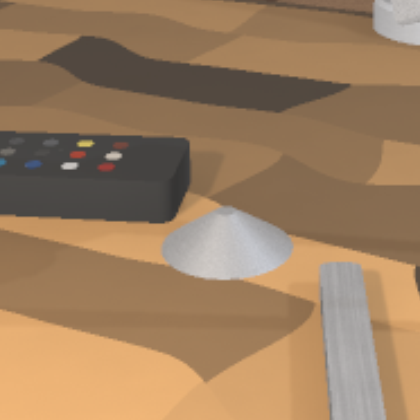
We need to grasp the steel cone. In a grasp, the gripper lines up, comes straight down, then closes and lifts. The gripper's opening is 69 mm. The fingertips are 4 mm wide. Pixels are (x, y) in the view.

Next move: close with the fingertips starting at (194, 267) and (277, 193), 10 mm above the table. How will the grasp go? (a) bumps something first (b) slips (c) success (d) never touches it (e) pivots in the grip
b
